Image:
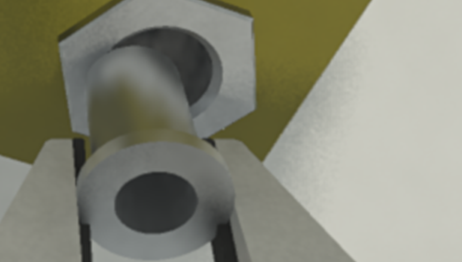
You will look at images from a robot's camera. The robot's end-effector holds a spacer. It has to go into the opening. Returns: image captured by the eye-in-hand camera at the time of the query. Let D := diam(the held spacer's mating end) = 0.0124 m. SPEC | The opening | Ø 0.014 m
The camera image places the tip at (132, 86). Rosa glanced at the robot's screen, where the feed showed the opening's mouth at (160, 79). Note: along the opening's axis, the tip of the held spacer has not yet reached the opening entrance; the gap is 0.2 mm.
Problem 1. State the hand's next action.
Move the spacer 3.7 mm right. Then slide it straight in.

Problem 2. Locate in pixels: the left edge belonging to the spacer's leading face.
(85, 95)

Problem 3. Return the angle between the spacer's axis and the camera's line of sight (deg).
37°

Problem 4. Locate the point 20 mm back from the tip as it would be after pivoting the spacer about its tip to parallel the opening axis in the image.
(155, 201)

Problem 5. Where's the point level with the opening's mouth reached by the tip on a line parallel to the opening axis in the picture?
(132, 85)
